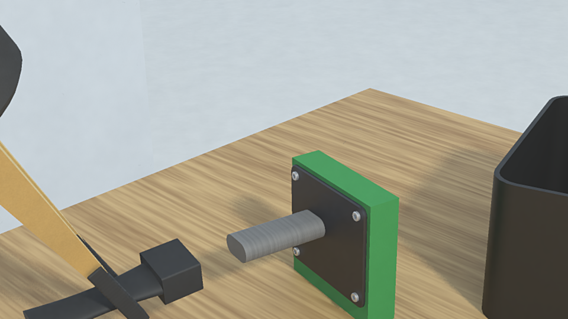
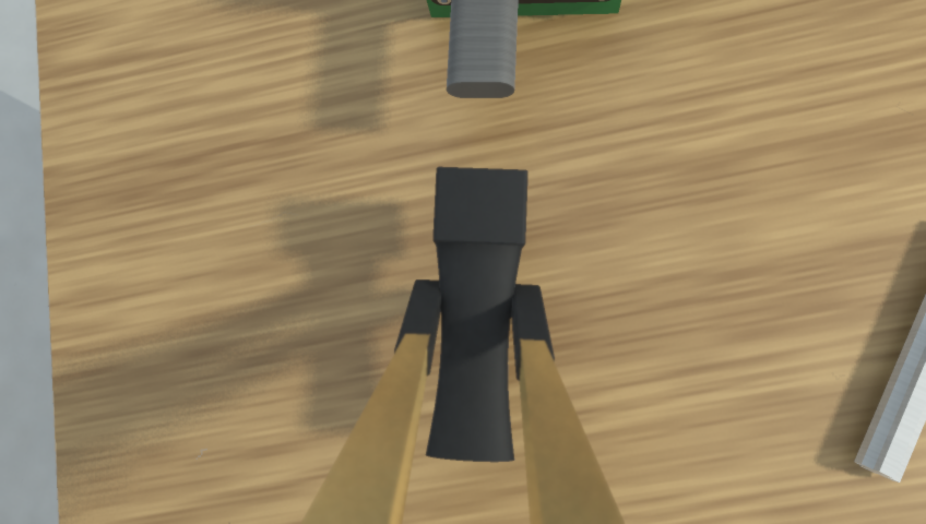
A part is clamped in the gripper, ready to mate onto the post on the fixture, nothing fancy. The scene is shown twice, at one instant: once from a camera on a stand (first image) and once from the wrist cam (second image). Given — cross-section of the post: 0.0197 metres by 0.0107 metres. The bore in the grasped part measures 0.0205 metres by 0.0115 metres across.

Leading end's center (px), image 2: (481, 174)
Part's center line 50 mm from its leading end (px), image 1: (90, 303)
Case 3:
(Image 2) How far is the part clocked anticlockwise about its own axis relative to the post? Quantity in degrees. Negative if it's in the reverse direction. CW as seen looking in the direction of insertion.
-5
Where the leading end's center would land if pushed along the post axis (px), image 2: (485, 88)
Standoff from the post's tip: 26 mm
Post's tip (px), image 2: (480, 90)
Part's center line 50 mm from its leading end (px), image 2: (474, 356)
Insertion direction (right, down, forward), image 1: [0.85, -0.24, 0.48]
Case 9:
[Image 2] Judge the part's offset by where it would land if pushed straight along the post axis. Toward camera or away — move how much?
1 mm away from the camera.
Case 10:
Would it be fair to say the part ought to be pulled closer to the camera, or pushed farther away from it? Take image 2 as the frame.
pushed
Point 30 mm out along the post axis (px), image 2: (475, 191)
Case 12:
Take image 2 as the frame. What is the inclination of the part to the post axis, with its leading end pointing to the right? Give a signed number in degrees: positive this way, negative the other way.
0
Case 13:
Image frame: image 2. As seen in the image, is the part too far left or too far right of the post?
Too far right
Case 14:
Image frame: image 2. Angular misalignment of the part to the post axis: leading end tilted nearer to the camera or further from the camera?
Nearer
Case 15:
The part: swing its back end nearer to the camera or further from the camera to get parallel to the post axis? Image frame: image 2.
Nearer
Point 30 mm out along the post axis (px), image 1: (180, 266)
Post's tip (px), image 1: (236, 248)
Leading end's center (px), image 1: (190, 263)
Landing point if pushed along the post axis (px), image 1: (237, 247)
